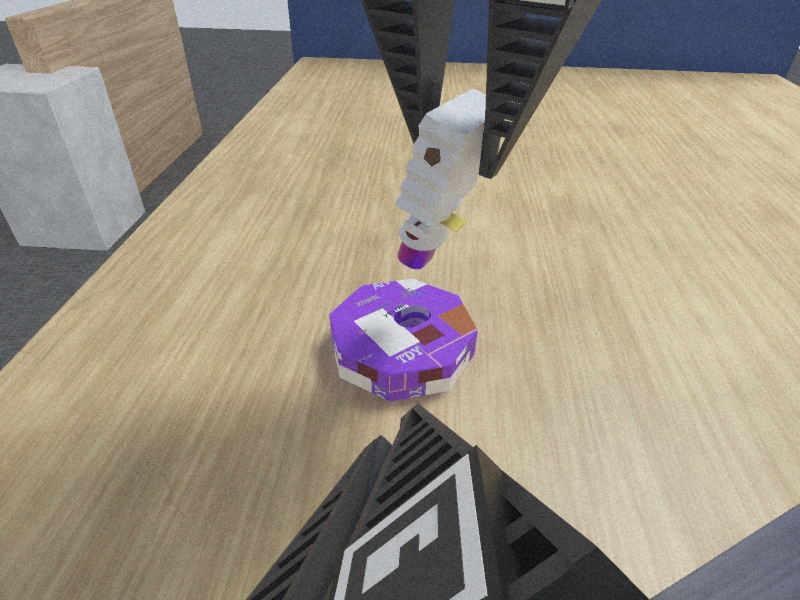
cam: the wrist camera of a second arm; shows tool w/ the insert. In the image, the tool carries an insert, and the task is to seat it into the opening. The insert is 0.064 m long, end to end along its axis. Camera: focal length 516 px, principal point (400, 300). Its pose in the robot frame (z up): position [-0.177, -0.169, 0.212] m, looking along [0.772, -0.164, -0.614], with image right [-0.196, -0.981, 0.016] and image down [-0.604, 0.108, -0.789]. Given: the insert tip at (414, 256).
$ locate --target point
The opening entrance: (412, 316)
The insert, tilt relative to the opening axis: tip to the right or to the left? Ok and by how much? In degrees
14 degrees left
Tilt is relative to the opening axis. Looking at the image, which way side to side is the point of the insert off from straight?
Left
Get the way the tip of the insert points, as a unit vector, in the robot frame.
[0.15, 0.22, -0.96]
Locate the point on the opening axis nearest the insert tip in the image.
(414, 256)
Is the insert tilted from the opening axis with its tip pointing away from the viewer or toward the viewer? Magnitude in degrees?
5 degrees away
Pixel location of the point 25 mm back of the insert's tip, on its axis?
(433, 207)
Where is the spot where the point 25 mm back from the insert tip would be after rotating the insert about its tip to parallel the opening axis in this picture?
(416, 201)
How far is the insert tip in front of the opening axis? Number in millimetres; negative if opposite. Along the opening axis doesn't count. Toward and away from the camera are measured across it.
0.1
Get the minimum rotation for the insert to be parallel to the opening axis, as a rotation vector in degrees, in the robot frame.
[-13, 9, 0]
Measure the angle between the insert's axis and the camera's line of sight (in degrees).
53
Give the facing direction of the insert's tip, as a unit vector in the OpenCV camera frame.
[-0.26, 0.69, 0.67]
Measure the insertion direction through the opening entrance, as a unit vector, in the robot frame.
[0.00, 0.00, -1.00]
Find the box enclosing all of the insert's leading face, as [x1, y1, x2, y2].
[397, 244, 431, 269]
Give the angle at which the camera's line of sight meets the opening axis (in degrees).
50
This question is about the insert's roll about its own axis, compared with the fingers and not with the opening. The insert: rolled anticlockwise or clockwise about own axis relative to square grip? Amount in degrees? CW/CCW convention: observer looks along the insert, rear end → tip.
7 degrees anticlockwise
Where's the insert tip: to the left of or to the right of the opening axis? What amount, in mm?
0.1 mm right
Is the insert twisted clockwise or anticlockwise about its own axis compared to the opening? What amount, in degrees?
24 degrees anticlockwise
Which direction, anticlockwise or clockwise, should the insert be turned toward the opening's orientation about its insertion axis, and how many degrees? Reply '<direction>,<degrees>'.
clockwise,24
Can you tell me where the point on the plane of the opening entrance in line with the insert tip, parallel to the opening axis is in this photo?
(412, 316)
